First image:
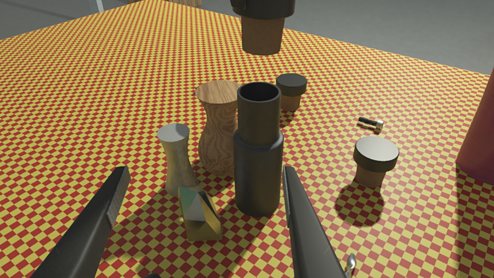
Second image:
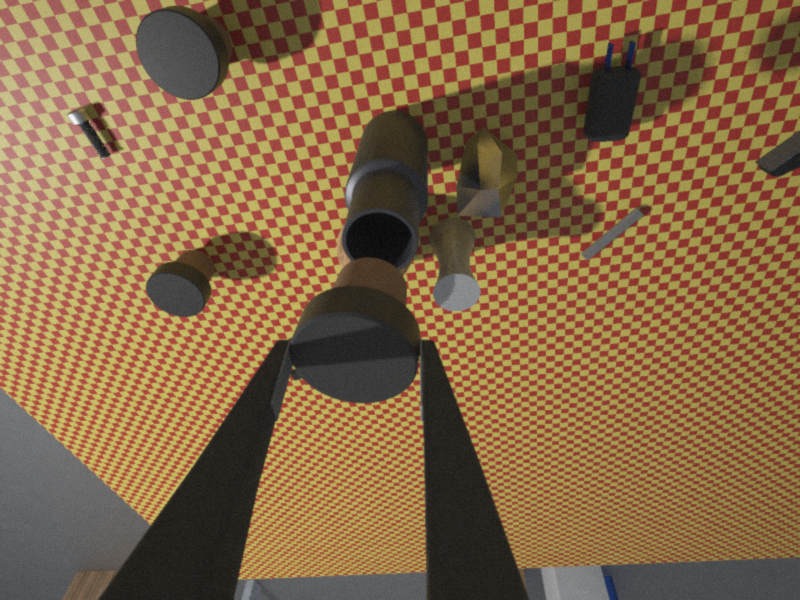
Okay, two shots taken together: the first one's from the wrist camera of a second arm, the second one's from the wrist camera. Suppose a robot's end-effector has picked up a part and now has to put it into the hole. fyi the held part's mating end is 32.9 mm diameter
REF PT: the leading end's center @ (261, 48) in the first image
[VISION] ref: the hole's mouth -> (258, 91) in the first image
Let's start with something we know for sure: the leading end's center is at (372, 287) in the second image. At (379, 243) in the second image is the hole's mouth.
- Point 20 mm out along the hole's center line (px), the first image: (259, 70)
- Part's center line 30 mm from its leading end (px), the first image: (263, 9)
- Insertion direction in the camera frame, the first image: [0.01, 0.81, 0.59]
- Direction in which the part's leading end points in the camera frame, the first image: [-0.03, 0.83, 0.56]
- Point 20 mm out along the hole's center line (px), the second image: (376, 265)
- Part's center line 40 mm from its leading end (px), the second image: (355, 353)
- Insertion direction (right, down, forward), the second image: [0.03, -0.63, 0.78]
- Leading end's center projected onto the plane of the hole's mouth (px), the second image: (379, 240)
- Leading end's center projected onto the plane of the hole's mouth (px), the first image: (260, 92)
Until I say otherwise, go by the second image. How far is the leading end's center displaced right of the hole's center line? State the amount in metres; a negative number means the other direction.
-0.0004
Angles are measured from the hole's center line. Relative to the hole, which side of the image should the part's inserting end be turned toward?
Left
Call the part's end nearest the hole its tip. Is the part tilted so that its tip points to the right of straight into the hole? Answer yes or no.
yes
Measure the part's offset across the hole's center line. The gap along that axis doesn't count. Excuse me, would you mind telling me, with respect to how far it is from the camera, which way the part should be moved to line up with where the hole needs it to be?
Farther from the camera
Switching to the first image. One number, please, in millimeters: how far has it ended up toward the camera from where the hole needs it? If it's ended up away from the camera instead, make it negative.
+1.1 mm
